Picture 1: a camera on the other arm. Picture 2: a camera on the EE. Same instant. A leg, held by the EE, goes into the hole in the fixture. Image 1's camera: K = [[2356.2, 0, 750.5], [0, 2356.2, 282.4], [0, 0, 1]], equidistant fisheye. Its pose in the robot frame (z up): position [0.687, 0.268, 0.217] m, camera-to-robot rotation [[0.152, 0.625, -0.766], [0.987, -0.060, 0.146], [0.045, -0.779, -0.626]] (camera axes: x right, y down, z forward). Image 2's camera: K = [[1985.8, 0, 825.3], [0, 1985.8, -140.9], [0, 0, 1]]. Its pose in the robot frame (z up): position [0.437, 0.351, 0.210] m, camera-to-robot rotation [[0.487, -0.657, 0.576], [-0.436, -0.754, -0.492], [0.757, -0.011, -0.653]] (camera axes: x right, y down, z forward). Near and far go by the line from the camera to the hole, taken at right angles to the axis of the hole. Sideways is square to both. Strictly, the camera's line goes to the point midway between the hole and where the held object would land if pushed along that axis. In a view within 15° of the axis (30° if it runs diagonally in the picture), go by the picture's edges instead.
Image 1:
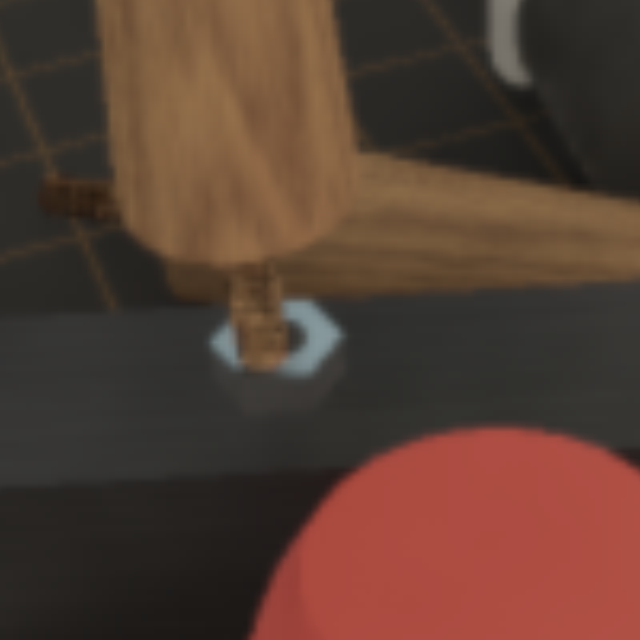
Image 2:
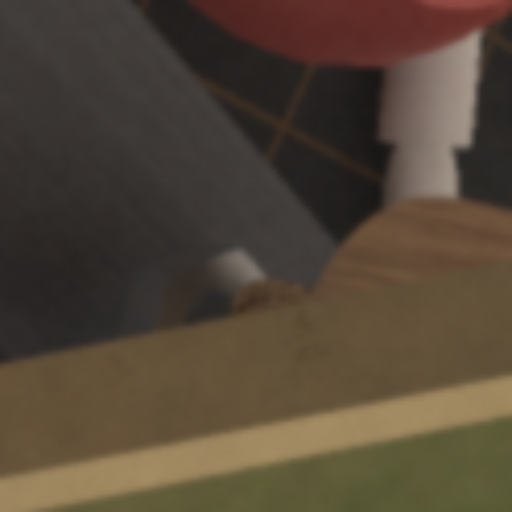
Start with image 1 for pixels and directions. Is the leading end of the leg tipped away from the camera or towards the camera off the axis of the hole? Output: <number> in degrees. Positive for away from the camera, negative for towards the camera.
1
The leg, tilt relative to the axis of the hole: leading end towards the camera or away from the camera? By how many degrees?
away, 1°
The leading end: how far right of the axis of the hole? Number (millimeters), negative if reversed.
-2
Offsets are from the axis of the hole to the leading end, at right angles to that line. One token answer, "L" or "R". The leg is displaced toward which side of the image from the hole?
L
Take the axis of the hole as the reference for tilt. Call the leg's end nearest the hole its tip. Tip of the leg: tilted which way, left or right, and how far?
2° to the right
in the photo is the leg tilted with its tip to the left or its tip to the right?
right
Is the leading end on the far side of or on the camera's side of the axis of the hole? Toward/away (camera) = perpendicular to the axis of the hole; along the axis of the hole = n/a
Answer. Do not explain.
camera's side
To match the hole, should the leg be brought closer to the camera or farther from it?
Farther
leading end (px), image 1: (263, 352)
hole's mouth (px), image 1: (276, 338)
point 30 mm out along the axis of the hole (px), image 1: (253, 115)
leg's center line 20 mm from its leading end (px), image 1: (242, 209)
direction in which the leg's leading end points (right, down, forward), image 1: [-0.02, 0.76, 0.65]
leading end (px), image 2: (256, 310)
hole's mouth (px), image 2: (217, 328)
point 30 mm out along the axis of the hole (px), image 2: (423, 380)
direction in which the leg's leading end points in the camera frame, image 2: [-0.78, 0.01, 0.63]
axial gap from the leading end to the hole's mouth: 1 mm
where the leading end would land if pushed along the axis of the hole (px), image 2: (250, 308)
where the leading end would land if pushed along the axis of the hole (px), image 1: (263, 359)
